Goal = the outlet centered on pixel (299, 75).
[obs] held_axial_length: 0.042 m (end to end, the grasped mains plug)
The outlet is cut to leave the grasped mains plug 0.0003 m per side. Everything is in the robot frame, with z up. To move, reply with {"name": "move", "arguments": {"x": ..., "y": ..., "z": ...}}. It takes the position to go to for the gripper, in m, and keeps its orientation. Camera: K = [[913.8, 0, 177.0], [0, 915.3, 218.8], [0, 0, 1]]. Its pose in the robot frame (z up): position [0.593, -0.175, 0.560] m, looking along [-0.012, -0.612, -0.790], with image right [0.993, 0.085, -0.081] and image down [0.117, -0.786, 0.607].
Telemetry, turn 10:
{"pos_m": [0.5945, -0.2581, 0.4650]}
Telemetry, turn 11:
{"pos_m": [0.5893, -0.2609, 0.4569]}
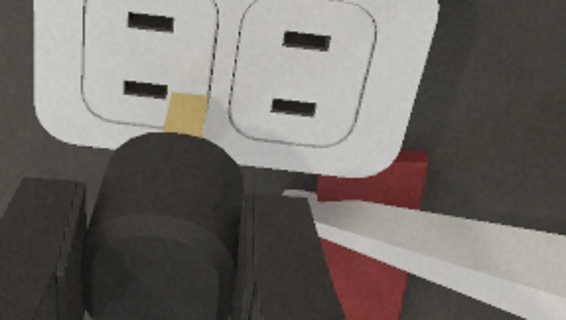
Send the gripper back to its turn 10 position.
{"name": "move", "arguments": {"x": 0.5945, "y": -0.2581, "z": 0.4650}}
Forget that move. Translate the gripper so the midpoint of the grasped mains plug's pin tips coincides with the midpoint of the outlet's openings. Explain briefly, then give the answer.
Now at [0.5893, -0.2609, 0.4569]
Move by [0.0177, 0.0119, -0.0015]
x: 0.5893 + 0.0177 = 0.6070
y: -0.2609 + 0.0119 = -0.2490
z: 0.4569 - 0.0015 = 0.4554
=> {"name": "move", "arguments": {"x": 0.6070, "y": -0.2490, "z": 0.4554}}
